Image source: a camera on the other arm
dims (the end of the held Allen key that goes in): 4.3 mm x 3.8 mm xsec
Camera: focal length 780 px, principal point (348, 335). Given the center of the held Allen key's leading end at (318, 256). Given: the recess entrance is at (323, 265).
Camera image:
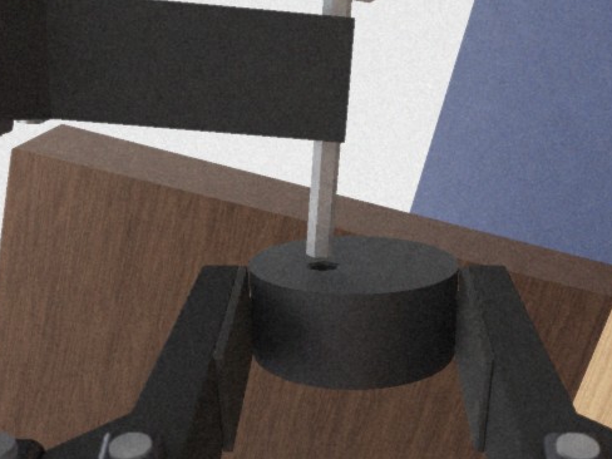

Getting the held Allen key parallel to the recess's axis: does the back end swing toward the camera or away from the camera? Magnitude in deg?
away, 1°
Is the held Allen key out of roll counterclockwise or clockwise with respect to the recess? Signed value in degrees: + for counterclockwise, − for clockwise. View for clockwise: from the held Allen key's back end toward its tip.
-20
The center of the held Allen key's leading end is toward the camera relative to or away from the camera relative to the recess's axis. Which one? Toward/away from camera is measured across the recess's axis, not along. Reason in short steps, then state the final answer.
Tip at (318, 256), recess at (323, 265)
Gap along the axis ≈ 2.5 mm
Pushed straight in, it lands at (319, 270)
Its miss has a component of 4.4 px toward the camera
Scale that way ≈ 1.69 px/mm
Offset = 4.4 / 1.69 = 2.6 mm
Final answer: toward
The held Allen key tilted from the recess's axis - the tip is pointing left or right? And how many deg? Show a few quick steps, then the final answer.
Tip at (318, 256)
30 mm back along its center line: (332, 65)
If it were straight, that would be at (315, 64)
The difference has a component of 17.1 px right
At about 6.61 px/mm, that's 17.1 / 6.61 = 2.6 mm
Its back end leans asin(2.6 / 30) = 5° that way, so its tip points left
Final answer: left, 5°
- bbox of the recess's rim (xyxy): [309, 261, 336, 270]
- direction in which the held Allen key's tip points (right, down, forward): [-0.08, 0.93, 0.37]
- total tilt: 5°
